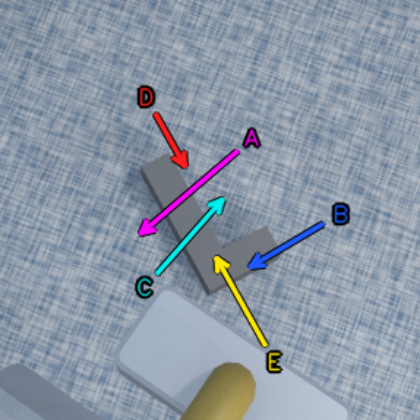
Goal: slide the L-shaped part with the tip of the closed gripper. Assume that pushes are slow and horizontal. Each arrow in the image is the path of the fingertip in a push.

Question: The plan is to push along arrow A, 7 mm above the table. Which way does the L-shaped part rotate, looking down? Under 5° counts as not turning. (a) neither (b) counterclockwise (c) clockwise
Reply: b
